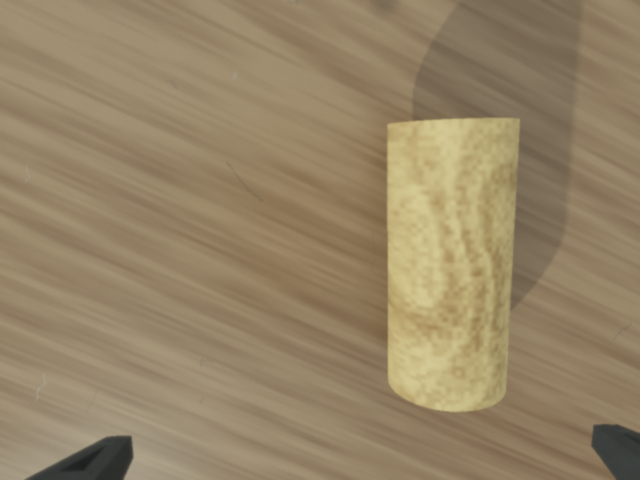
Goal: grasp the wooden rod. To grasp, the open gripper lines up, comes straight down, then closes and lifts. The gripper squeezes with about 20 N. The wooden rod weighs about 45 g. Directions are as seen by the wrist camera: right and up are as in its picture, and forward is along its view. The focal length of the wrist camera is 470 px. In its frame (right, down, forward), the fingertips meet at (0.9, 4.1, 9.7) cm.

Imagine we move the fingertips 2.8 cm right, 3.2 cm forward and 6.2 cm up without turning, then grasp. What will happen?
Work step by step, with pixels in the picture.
Open fingertips: (281, 167) and (625, 162)
Their height above the table: 2.1 cm
Way in: clear.
The fingers overlap it by 1.4 cm from their tips.
Width at the pads: 3.3 cm
Once gripped, the pads press on it about 15° from head-on.
Weight: about 45 g
Center of mass: (448, 258), 2.7 cm horizontally from the middle of where it's gripped
The pads can hold that.
Answer: It's held firmly, and lifts cleanly.
